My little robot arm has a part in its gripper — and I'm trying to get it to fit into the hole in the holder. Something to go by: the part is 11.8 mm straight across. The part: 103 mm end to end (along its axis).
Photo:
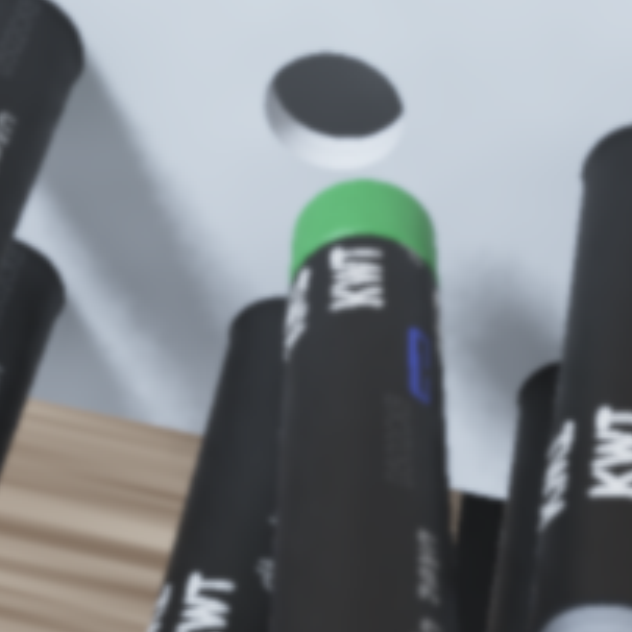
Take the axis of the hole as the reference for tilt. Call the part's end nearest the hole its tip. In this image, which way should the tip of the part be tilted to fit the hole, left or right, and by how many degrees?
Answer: Right, 5.6 degrees
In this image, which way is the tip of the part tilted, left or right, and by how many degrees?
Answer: Left, 5.6 degrees
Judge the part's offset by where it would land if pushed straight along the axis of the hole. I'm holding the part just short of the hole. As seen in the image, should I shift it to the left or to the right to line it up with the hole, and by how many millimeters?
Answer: To the left, 4.9 mm
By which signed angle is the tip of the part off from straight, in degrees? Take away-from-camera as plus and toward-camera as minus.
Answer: +13.4°
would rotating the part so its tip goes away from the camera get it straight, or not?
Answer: no
